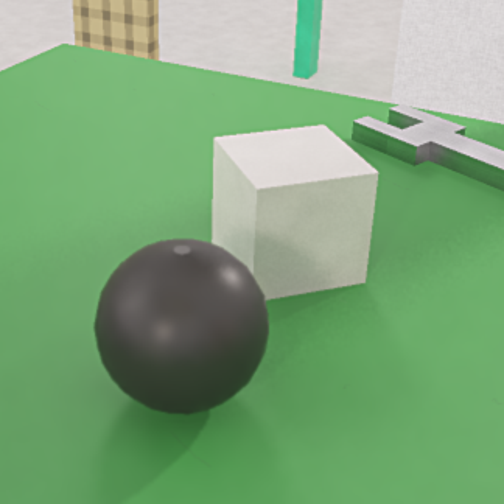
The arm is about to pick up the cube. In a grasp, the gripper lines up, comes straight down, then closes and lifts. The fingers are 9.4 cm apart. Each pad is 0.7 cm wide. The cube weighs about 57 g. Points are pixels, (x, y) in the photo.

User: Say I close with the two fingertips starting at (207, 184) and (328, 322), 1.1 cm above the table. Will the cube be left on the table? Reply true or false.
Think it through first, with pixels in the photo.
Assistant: Way in: clear.
The fingers overlap it by 2.8 cm from their tips.
Width at the pads: 3.9 cm
Once gripped, the pads press on it head-on.
Weight: about 57 g
Center of mass: (289, 209), 1.2 cm horizontally from the middle of where it's gripped
The pads can hold that.
Answer: false
